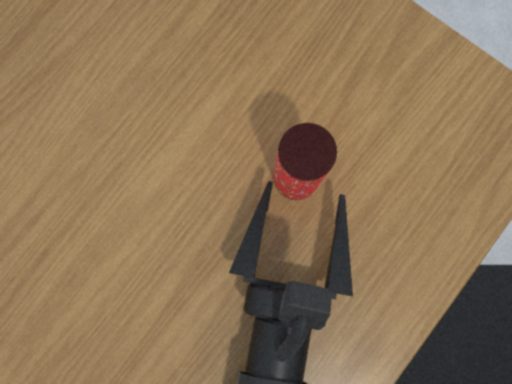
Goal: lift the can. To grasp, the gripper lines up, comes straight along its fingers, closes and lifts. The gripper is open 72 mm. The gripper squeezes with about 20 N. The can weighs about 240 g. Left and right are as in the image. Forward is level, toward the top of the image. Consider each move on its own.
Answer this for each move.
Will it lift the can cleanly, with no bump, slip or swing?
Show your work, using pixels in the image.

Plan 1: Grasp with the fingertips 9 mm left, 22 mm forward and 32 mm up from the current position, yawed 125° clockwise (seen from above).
Open fingertips: (274, 186) and (324, 137)
Their height above the table: 77 mm
Way in: clear.
The fingers overlap it by 23 mm from their tips.
Width at the pads: 51 mm
Once gripped, the pads press on it about 10° from head-on.
Weight: about 240 g
Center of mass: (301, 166)
The pads can hold that.
Answer: Yes.

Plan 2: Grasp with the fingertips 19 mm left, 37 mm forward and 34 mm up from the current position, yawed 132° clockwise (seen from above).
Open fingertips: (261, 168) and (317, 125)
Their height above the table: 79 mm
Way in: clear.
The fingers overlap it by 5 mm from their tips.
They meet a corner or a slope.
That's too steep for friction to hold.
Answer: No.

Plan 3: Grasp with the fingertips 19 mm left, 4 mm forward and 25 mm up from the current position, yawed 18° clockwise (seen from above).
Open fingertips: (259, 163) and (321, 197)
Their height above the table: 70 mm
Way in: clear.
The fingers overlap it by 8 mm from their tips.
They meet a corner or a slope.
That's too steep for friction to hold.
Answer: No.

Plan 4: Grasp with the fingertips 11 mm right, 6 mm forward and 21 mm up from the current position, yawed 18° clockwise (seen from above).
Open fingertips: (288, 162) and (350, 196)
Their height above the table: 66 mm
Way in: a finger hits the can at (279, 179).
Answer: No.

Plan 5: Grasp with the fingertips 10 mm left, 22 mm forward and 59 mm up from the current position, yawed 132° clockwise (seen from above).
Open fingertips: (271, 178) and (330, 133)
Their height above the table: 103 mm
Way in: clear.
The fingers overlap it by 22 mm from their tips.
Width at the pads: 51 mm
Once gripped, the pads press on it about 10° from head-on.
Weight: about 240 g
Center of mass: (301, 166)
The pads can hold that.
Answer: Yes.

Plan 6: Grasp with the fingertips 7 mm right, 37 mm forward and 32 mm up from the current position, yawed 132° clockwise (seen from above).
Open fingertips: (287, 168) and (342, 125)
Their height above the table: 77 mm
Way in: a finger hits the can at (277, 156).
Answer: No.
